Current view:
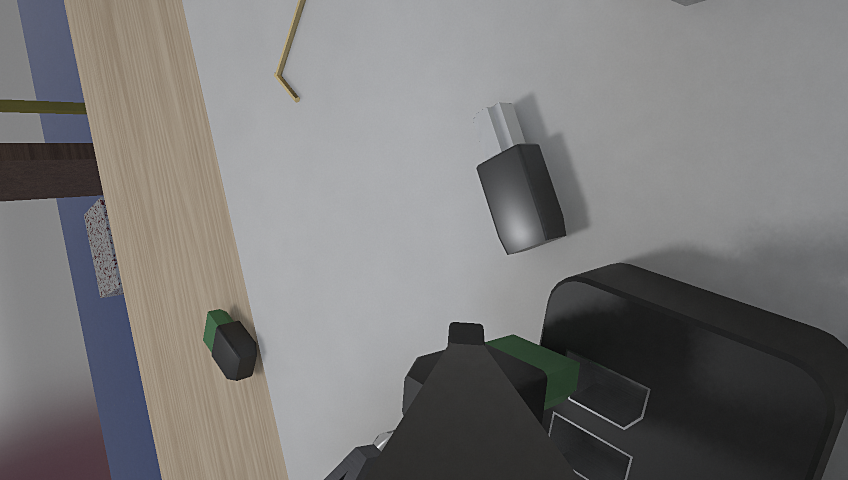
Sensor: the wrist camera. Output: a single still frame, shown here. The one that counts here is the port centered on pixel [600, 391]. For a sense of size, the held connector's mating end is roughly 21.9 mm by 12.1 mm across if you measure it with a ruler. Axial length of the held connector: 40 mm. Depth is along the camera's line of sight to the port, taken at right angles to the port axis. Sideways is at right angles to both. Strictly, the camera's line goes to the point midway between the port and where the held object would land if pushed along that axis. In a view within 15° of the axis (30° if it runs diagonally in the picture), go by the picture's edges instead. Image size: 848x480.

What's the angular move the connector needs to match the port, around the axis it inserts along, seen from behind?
5 degrees clockwise
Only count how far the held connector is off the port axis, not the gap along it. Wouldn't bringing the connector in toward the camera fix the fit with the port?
Yes
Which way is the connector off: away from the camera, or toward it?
away
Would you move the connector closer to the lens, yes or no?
Yes
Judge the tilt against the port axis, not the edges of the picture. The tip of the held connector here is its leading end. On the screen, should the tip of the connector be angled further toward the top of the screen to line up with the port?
Yes
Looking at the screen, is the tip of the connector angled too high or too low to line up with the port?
Too low
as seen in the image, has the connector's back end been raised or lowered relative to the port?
it's been raised.
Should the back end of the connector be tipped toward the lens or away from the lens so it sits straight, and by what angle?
Toward the lens, 2°
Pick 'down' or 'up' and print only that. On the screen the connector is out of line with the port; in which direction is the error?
up
